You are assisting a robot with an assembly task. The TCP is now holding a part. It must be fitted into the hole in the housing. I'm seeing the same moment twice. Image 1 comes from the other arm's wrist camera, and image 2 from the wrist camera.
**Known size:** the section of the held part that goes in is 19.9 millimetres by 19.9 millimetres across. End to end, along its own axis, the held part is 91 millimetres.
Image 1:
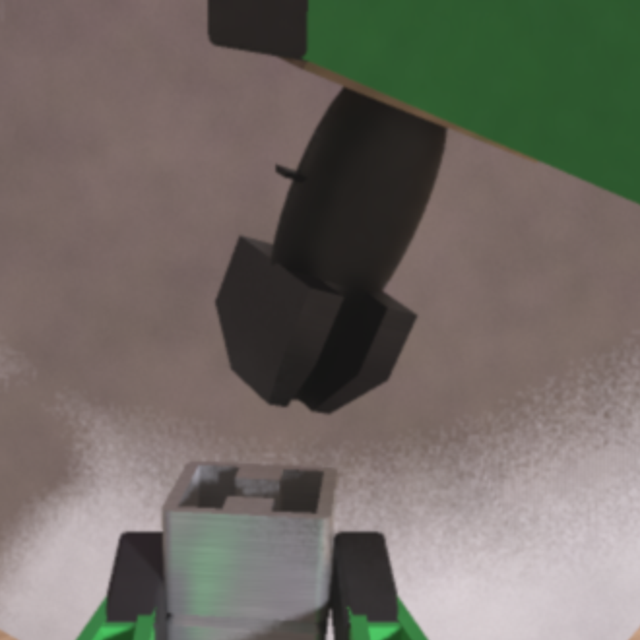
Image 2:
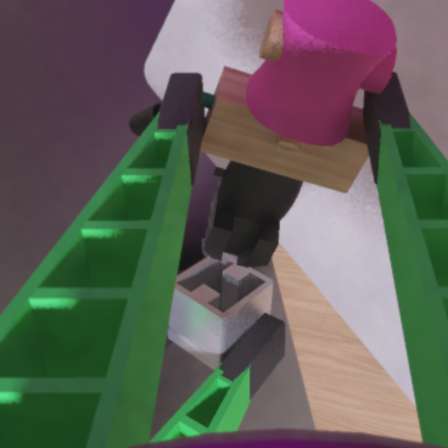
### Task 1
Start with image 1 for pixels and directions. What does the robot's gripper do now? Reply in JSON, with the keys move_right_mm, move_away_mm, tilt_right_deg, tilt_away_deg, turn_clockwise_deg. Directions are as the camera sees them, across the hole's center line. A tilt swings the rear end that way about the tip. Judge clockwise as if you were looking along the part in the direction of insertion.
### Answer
{"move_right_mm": -3.7, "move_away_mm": 1.0, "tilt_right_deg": -20, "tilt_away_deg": 4, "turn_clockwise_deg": 38}
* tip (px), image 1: x=280, y=392
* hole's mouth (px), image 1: x=254, y=487
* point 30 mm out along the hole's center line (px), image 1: x=257, y=293
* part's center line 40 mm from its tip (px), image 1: x=390, y=125
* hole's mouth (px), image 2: x=221, y=282
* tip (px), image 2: x=231, y=248
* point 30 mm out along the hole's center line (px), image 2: x=225, y=203
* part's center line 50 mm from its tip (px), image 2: x=284, y=135
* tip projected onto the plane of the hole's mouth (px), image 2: x=228, y=288
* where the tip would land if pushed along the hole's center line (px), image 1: x=277, y=490

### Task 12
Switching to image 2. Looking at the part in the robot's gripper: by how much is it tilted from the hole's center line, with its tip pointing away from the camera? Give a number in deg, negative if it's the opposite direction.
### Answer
15.2
